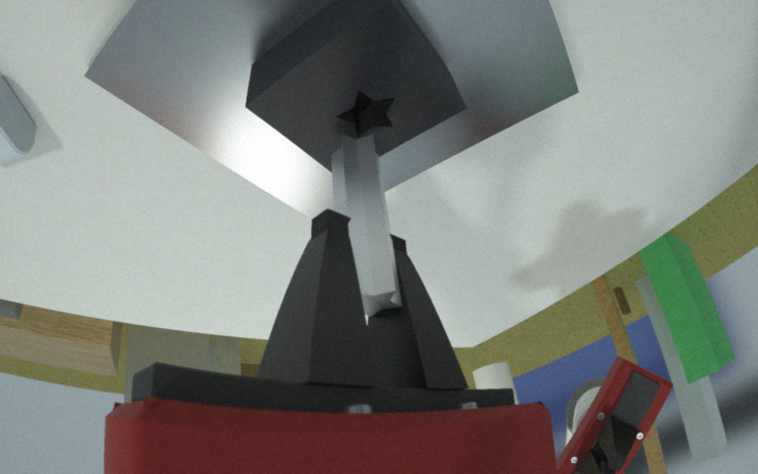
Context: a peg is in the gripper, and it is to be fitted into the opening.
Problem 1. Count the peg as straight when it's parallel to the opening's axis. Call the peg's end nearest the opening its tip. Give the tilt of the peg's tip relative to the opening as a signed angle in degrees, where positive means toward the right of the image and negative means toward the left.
+2°
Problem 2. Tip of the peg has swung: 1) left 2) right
2
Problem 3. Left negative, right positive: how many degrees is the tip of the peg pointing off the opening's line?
2°
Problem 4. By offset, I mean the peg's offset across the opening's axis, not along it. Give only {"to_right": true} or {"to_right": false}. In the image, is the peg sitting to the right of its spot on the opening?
{"to_right": false}
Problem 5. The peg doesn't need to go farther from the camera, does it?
No, it doesn't.
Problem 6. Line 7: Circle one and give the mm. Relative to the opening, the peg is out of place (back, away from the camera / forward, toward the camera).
Back, away from the camera, 9.8 mm
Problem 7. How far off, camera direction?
9.8 mm too far from the camera.
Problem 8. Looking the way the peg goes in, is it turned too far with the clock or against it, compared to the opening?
Against it
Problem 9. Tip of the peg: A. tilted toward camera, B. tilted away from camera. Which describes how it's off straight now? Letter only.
B
